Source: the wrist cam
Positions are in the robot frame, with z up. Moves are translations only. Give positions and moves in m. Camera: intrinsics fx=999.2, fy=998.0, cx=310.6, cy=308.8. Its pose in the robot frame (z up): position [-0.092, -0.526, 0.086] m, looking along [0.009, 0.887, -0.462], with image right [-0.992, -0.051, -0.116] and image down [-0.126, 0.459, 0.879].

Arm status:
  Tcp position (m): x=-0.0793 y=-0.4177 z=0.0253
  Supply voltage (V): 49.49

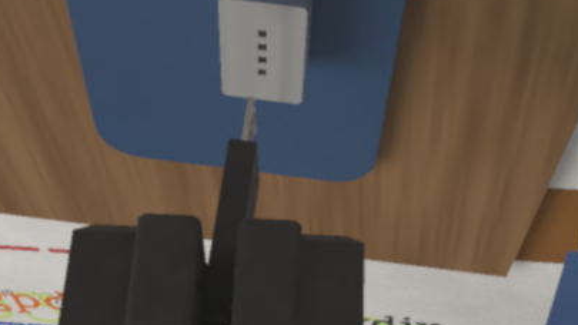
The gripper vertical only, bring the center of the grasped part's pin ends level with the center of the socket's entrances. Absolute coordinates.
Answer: x=-0.0793 y=-0.4177 z=0.0152
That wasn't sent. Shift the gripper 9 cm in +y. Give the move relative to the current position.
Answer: x=0.0000 y=0.0900 z=0.0000
